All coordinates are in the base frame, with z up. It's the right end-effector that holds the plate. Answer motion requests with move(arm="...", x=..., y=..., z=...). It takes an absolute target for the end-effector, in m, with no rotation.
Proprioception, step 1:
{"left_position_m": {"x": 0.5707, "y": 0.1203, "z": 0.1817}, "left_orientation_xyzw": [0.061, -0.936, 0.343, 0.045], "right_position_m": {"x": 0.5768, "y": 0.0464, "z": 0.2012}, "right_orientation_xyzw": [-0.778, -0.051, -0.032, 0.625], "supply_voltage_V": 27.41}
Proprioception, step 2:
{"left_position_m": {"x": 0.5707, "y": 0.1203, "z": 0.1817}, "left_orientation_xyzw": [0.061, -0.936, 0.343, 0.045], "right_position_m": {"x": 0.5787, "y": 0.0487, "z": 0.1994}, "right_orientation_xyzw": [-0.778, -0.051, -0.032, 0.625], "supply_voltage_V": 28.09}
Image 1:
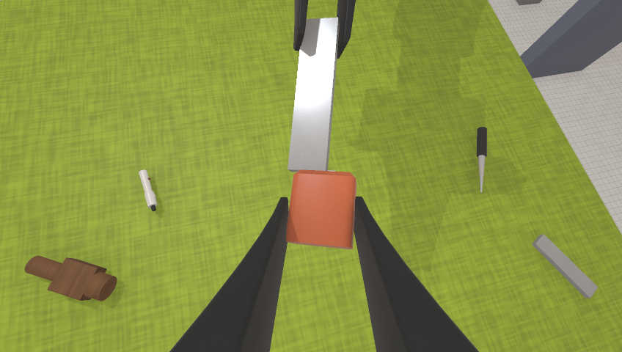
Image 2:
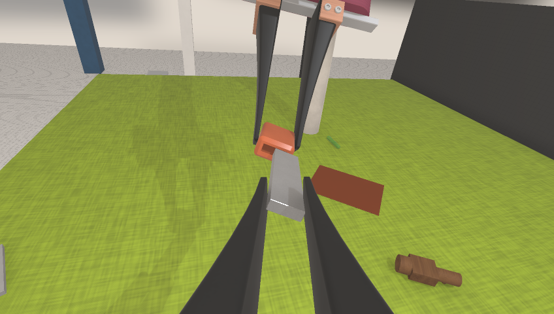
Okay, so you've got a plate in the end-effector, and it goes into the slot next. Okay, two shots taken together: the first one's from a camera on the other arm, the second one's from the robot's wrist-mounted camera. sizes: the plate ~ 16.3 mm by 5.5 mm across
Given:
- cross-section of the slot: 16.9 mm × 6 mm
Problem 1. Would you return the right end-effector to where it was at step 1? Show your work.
Now at {"x": 0.5787, "y": 0.0487, "z": 0.1994}
Move by {"x": -0.0019, "y": -0.0023, "z": 0.0018}
x: 0.5787 - 0.0019 = 0.5768
y: 0.0487 - 0.0023 = 0.0464
z: 0.1994 + 0.0018 = 0.2012
=> move(arm="right", x=0.5768, y=0.0464, z=0.2012)
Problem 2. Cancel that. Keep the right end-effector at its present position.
move(arm="right", x=0.5787, y=0.0487, z=0.1994)
